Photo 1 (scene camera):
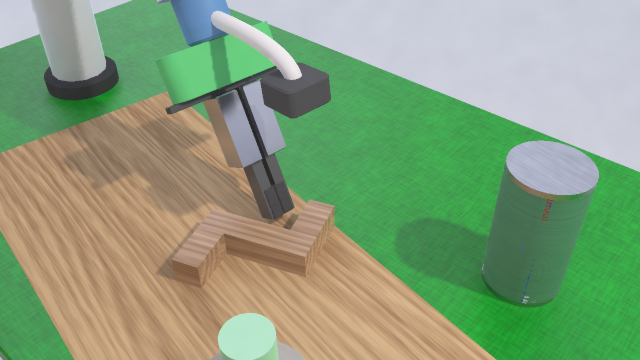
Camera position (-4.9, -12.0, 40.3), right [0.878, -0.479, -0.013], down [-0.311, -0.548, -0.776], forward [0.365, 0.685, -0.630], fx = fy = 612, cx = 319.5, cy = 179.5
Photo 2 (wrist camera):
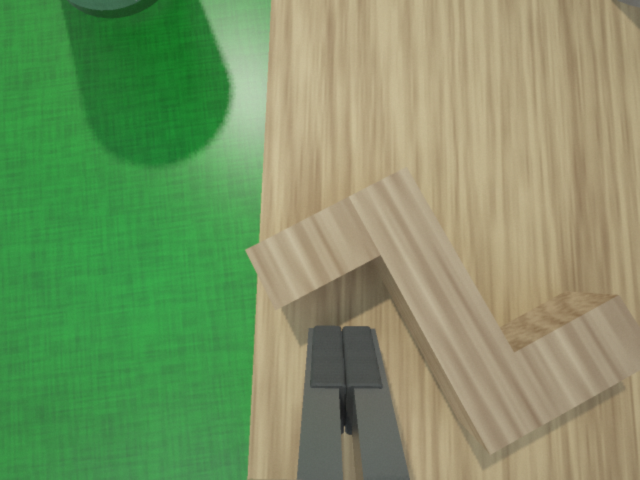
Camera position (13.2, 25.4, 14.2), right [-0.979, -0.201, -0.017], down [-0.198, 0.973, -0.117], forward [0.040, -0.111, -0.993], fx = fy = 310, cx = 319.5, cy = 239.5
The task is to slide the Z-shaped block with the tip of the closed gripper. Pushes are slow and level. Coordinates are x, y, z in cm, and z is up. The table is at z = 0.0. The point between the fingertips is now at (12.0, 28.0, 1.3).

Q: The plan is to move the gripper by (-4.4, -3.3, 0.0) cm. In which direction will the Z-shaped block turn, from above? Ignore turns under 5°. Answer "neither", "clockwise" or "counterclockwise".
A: neither
